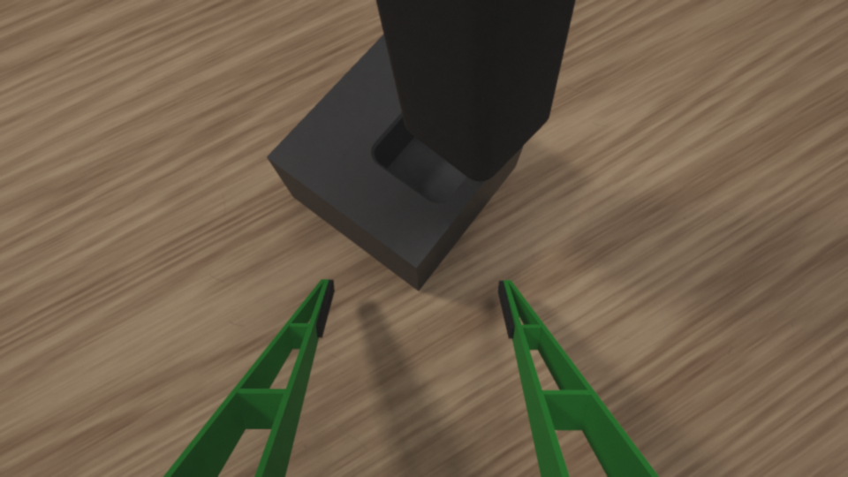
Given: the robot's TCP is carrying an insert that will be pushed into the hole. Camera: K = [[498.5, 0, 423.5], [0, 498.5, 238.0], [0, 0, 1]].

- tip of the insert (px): [476, 117]
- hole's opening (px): [432, 146]
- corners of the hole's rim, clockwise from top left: [424, 91], [496, 138], [442, 206], [367, 154]
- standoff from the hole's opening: 0.0315 m
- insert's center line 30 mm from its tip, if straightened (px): [488, 42]
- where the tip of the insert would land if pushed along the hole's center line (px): [467, 168]
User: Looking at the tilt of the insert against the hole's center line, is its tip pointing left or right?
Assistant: right
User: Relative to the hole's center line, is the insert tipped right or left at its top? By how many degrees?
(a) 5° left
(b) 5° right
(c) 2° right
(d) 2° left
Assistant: a
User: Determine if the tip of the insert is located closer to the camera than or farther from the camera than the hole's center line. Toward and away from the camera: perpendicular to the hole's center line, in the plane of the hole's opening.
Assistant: closer
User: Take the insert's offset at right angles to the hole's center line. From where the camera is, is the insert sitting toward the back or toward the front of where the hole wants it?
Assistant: front
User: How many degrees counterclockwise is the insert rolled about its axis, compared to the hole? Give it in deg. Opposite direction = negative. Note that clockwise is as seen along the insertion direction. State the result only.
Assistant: -6
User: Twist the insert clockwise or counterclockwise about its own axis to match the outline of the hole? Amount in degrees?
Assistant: counterclockwise, 6°
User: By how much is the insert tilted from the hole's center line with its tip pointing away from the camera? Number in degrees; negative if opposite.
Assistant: -3
